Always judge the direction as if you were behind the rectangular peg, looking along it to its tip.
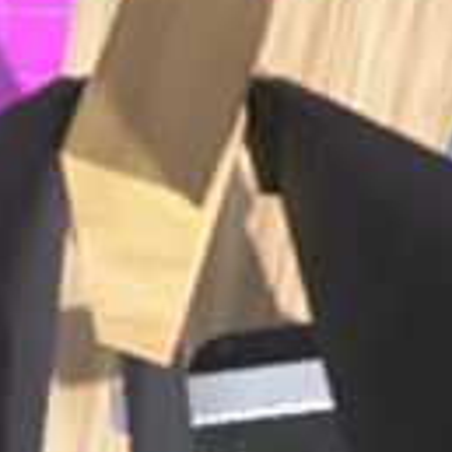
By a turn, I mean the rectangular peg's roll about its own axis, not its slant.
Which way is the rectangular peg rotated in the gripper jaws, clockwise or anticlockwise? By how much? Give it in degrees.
clockwise, 19°
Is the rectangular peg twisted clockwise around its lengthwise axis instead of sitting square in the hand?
yes
